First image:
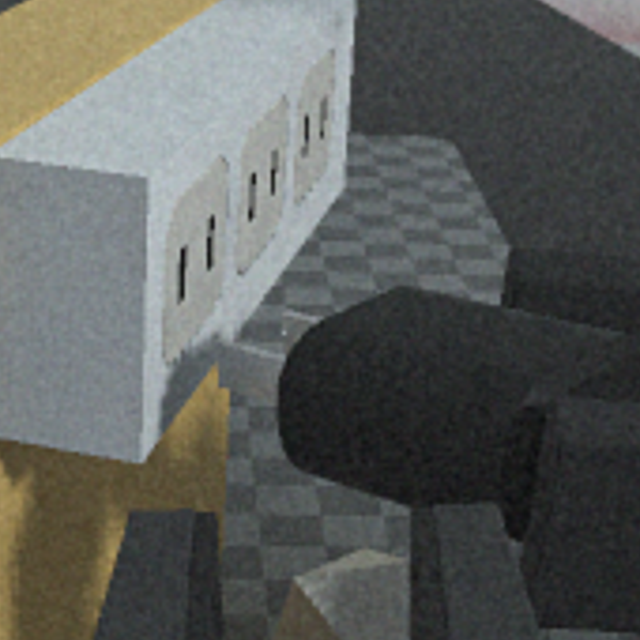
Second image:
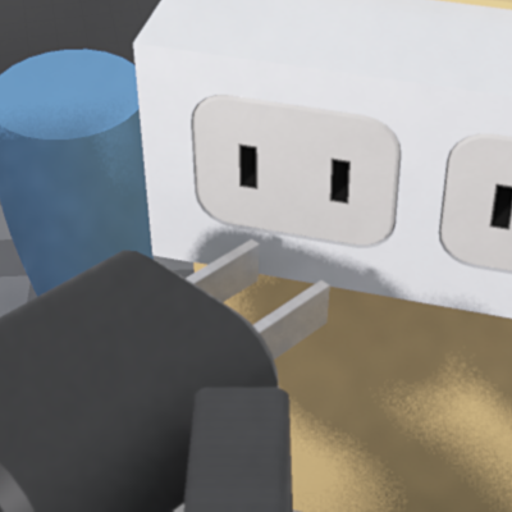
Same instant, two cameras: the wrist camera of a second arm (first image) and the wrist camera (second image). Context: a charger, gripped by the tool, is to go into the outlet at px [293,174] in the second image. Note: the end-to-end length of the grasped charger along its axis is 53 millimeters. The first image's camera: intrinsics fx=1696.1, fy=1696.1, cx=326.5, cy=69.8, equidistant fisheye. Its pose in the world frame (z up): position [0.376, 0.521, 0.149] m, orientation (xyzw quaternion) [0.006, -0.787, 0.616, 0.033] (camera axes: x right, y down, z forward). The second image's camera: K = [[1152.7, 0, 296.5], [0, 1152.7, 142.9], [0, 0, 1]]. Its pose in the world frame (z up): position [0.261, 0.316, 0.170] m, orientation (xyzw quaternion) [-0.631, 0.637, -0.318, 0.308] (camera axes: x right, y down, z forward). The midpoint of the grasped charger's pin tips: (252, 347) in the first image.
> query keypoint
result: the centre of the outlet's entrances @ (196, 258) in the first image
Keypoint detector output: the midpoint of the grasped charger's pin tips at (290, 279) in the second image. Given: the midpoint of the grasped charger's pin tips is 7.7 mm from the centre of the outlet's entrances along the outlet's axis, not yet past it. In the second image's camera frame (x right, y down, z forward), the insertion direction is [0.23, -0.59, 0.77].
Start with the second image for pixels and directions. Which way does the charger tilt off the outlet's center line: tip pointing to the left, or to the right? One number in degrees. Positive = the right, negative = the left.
29

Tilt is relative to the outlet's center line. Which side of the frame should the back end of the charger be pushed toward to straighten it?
Right

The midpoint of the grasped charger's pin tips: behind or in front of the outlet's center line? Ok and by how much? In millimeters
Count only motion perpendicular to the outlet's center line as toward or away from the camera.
Behind, 11 mm

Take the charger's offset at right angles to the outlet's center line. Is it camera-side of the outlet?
No.

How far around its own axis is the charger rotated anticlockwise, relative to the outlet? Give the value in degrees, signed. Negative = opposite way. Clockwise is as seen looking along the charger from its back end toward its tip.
1
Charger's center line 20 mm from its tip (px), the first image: (368, 380)
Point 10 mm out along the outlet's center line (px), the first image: (270, 269)
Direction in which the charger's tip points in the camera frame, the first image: [-0.75, -0.10, 0.65]
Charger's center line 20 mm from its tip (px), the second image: (181, 349)
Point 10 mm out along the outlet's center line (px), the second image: (275, 221)
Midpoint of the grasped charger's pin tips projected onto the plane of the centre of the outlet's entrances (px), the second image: (303, 241)
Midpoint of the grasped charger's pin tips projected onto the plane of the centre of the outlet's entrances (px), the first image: (196, 338)
